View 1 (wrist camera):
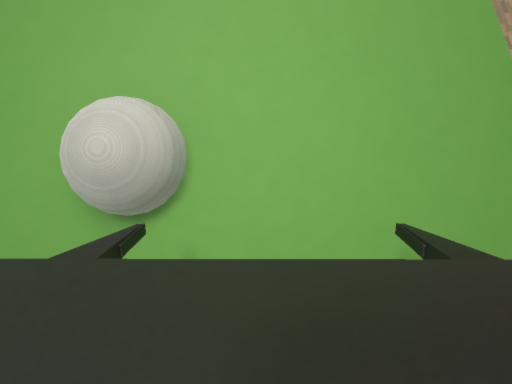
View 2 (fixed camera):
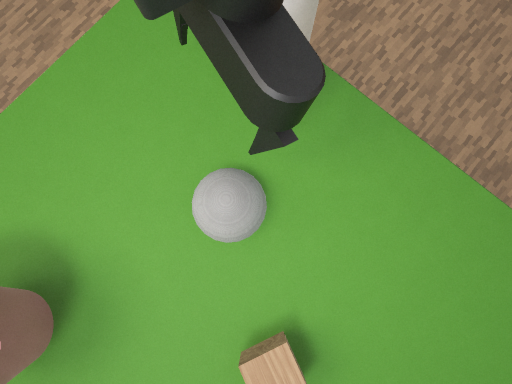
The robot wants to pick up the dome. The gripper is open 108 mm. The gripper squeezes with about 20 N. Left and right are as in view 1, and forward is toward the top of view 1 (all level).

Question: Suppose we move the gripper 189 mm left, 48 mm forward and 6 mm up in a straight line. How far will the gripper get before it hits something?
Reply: All the way
